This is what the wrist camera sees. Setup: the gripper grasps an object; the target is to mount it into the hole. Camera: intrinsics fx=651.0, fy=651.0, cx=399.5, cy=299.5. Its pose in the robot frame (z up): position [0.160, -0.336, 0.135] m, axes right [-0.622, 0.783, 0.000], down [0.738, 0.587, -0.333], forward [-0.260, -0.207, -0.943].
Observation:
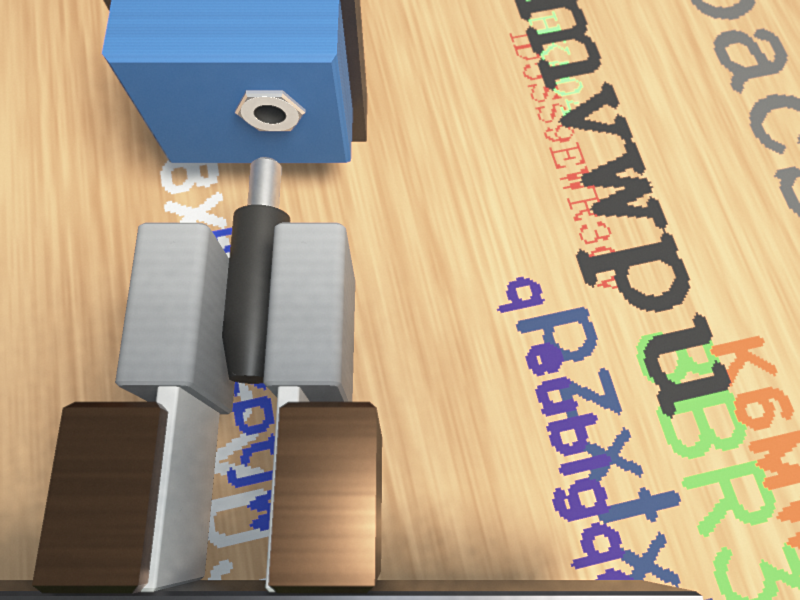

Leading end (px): (266, 162)
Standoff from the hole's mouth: 10.3 mm
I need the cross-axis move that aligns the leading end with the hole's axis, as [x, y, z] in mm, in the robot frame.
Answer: [0.0, -0.1, 0.0]
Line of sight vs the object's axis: 59°
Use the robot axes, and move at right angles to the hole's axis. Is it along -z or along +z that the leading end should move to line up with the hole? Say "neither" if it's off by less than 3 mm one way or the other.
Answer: neither
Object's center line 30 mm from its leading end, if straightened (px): (254, 321)
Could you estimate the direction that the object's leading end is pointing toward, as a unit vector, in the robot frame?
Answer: [-0.78, -0.62, 0.00]
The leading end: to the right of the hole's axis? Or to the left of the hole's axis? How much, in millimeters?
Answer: Right, 0.1 mm
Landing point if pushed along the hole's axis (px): (270, 114)
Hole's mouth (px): (269, 114)
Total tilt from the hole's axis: 0°
